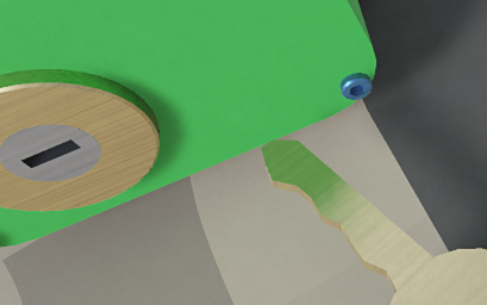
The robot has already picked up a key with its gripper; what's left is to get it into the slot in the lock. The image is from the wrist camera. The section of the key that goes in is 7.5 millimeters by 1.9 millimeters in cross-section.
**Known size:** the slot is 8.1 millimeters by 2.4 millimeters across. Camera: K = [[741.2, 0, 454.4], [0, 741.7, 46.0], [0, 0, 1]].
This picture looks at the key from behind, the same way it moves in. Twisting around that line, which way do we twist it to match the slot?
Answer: Counterclockwise.
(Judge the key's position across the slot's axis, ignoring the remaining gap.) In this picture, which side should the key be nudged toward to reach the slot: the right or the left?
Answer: It should be nudged toward the left.
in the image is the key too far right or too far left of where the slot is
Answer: too far right
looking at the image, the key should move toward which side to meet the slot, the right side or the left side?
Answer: the left side
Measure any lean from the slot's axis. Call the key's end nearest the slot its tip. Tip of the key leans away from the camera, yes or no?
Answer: Yes
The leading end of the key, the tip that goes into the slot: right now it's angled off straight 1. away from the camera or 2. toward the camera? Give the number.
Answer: 1
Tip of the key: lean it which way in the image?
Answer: Right
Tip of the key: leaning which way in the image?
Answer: Left
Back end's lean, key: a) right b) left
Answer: a
